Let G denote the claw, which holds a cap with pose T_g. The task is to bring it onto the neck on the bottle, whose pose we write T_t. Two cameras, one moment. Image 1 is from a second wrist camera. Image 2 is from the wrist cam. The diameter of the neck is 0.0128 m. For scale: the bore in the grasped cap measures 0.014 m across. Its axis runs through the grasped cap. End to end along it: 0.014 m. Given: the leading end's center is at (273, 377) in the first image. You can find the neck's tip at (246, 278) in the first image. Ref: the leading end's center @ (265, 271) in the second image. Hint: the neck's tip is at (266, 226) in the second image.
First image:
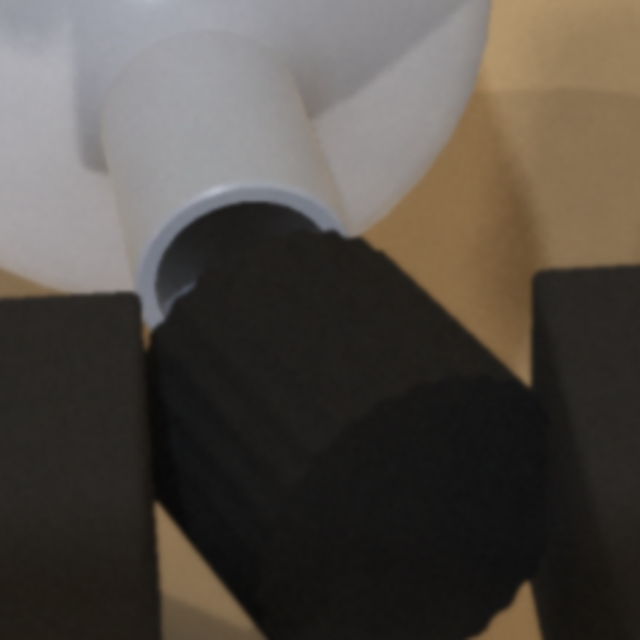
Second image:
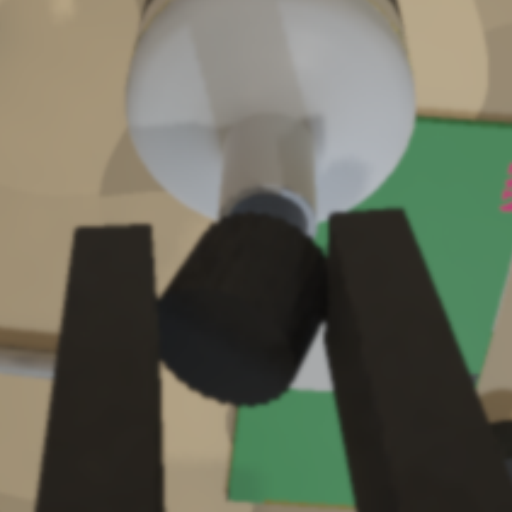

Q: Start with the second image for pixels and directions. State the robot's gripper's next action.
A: Tilt the cap's back end 19° right, pivoting on its leading end. Then guide it straight on.
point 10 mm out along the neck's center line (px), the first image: (277, 387)
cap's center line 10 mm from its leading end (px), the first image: (370, 482)
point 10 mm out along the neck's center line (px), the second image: (265, 276)
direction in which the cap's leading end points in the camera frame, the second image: [0.42, -0.45, 0.78]
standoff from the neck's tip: 9 mm
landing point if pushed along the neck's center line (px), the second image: (267, 226)
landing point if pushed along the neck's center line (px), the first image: (245, 278)
